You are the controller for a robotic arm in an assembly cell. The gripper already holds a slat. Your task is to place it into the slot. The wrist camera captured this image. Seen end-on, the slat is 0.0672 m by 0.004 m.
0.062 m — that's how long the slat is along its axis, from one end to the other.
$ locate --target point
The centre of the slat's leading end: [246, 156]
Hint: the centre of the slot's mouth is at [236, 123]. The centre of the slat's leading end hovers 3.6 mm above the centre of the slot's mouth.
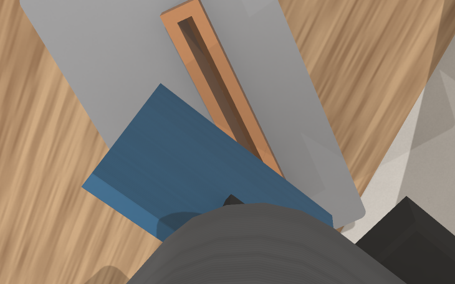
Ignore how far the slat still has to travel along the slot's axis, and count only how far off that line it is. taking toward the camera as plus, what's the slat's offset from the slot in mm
-9.8 mm
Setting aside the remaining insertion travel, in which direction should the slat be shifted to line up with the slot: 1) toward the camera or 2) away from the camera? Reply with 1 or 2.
1
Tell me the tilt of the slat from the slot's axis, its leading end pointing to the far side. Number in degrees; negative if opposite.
-1
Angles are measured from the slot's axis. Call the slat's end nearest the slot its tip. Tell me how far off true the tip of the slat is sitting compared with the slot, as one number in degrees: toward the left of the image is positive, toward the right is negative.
-7°
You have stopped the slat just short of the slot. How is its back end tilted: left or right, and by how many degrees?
Left, 7°
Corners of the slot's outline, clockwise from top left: [177, 22], [191, 15], [286, 209], [273, 214]
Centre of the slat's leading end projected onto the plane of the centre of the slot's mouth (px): [246, 152]
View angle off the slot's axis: 18°
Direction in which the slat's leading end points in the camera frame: [0.02, -0.44, 0.90]
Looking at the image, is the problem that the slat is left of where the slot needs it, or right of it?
It's right of it.
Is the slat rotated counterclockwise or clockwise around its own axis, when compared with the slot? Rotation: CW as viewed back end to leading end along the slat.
Counterclockwise
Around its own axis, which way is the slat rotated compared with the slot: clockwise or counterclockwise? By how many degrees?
Counterclockwise, 27°
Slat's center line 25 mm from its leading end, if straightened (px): [250, 191]
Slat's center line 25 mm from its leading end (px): [239, 193]
